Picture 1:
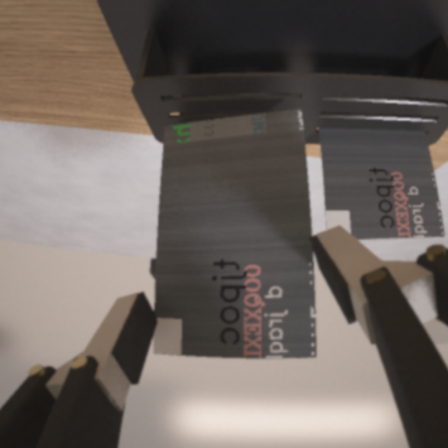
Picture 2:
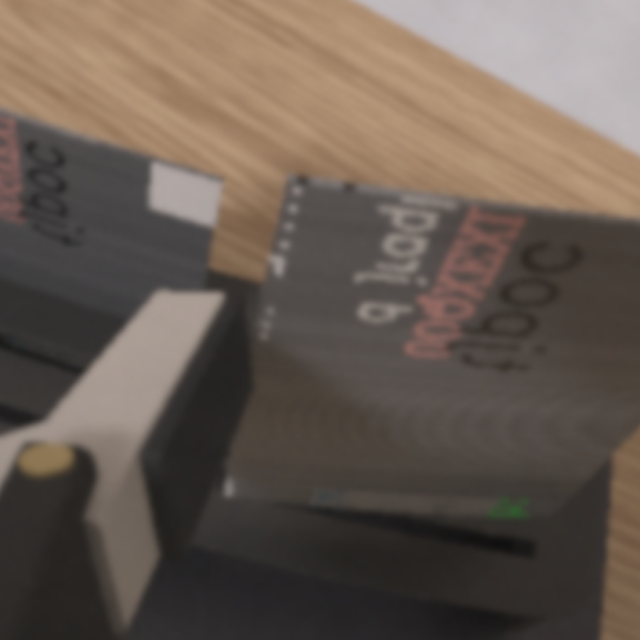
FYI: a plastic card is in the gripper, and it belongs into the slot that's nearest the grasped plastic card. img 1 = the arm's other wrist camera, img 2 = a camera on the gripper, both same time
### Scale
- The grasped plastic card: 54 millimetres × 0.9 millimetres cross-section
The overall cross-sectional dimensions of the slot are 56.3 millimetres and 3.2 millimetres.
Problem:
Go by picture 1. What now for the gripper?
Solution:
Swing the plastic card's rear end 2° left and 3° toward the camera, pivoting on its leading end. Twist it 9° clockwise, as seen from its rear end. Move the plastic card 1.6 mm away from the camera. Then guide it straight in.
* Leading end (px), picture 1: [230, 117]
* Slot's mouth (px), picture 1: [230, 96]
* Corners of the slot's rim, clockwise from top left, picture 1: [161, 96], [301, 93], [300, 98], [162, 101]
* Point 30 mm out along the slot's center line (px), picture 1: [227, 163]
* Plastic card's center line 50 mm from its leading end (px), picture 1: [230, 249]
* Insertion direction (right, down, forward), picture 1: [0.04, -0.92, 0.39]
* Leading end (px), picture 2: [390, 508]
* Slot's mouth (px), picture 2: [381, 518]
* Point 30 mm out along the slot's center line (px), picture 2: [424, 468]
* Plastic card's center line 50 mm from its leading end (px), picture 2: [471, 378]
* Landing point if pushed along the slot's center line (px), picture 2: [375, 525]
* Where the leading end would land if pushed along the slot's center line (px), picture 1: [231, 94]
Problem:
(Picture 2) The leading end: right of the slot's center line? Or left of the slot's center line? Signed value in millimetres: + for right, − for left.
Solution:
-0.9
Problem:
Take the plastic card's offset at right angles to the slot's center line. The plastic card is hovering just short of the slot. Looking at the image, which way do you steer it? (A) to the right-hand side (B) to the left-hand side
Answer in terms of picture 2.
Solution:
A
